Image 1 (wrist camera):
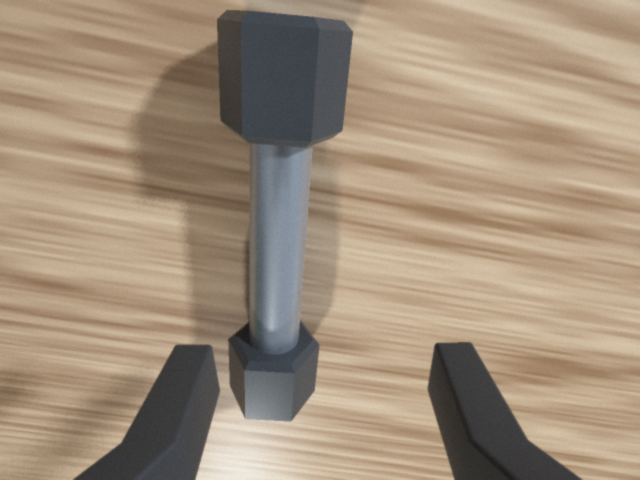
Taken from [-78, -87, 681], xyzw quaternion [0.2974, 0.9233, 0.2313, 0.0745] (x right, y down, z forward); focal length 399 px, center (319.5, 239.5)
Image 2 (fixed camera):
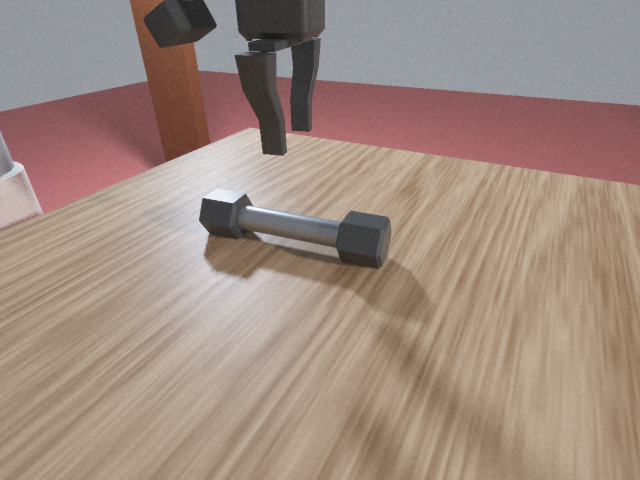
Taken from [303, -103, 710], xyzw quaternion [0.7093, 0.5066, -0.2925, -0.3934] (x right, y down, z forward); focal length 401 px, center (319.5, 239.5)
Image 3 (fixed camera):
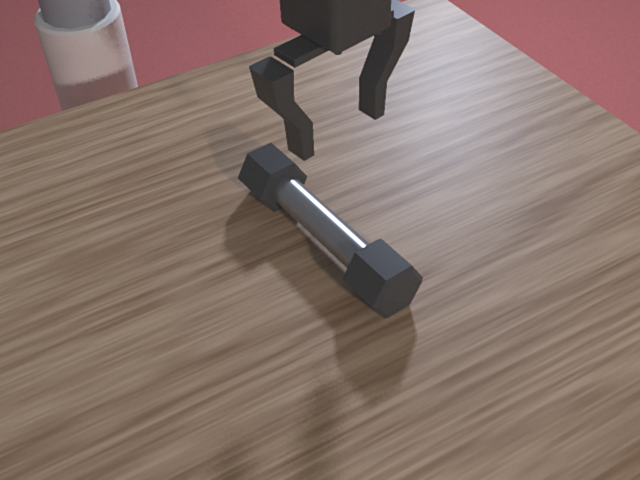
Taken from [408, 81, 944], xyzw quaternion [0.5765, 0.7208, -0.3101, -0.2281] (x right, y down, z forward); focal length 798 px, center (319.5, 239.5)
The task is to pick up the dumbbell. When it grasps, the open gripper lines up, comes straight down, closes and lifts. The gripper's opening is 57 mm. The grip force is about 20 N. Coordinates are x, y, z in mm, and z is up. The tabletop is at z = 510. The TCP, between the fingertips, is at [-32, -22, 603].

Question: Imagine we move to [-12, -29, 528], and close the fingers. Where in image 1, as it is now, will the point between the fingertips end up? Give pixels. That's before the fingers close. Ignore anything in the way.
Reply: [276, 247]

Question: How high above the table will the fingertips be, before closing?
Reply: 18 mm

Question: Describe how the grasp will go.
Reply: It's held firmly, and lifts cleanly.

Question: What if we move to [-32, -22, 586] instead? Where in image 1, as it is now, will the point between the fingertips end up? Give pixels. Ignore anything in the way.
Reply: [322, 324]

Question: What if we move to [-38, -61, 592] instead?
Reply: [254, 229]
